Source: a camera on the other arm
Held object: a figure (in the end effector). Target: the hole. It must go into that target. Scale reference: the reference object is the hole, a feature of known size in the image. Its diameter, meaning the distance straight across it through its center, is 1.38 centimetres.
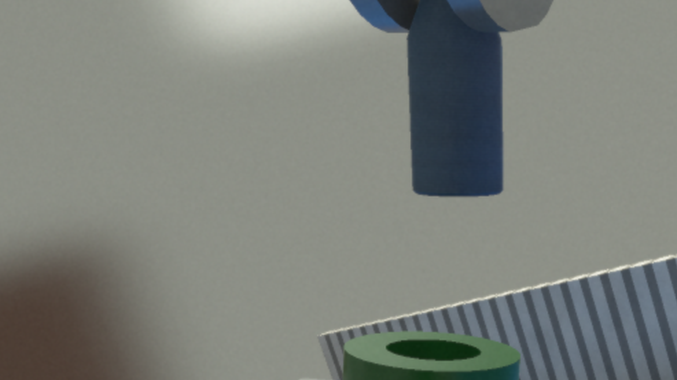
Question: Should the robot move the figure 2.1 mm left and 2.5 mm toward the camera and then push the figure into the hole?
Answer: No. Tilt the figure's tail end 5° right and 4° away from the camera, pivoting on its leading end. Then make that move, and guide it straight in.
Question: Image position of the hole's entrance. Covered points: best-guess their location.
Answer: (434, 349)
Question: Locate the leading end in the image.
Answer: (458, 193)
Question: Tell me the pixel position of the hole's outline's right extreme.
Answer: (481, 352)
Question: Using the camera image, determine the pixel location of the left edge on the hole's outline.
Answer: (385, 346)
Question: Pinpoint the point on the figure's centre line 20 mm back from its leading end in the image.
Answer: (455, 46)
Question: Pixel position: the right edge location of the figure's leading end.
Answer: (499, 193)
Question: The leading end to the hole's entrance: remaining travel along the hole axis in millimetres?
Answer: 22.7 mm
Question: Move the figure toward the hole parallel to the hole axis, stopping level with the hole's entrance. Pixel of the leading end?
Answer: (448, 346)
